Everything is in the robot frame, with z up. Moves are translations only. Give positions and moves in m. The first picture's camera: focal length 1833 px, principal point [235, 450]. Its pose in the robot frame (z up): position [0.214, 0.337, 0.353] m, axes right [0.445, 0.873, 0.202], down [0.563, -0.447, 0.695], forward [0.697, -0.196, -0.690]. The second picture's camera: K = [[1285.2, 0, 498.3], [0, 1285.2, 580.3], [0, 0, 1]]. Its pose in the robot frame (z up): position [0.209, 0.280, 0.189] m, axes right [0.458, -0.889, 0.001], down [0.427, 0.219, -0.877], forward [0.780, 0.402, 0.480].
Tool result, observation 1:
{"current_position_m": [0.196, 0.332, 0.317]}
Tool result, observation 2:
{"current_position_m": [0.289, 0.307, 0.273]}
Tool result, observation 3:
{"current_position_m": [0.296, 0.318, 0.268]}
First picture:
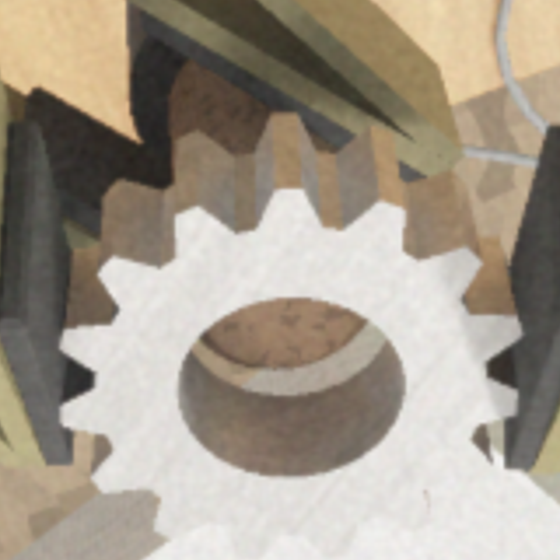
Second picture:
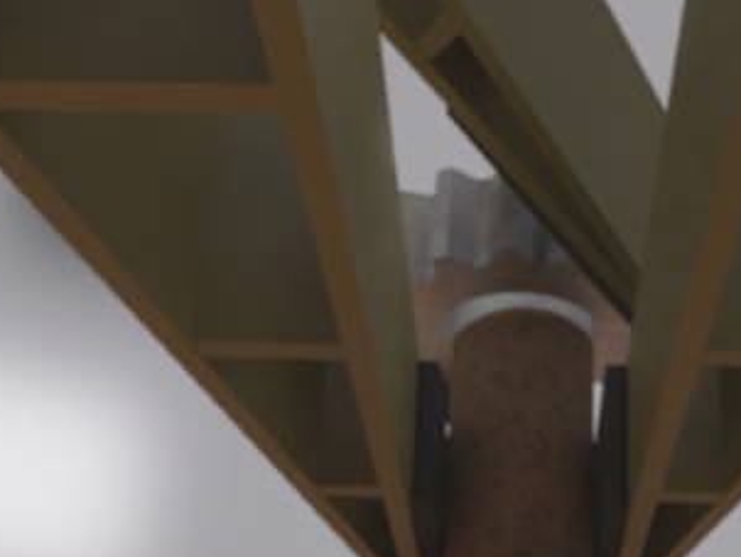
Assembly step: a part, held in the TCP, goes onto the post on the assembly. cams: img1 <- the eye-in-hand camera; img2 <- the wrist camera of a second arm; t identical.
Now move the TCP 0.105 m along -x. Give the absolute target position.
[0.191, 0.318, 0.268]
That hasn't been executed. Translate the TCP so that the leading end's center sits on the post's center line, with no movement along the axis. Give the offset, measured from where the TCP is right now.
[0.000, 0.000, 0.000]
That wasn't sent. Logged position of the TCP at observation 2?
[0.289, 0.307, 0.273]
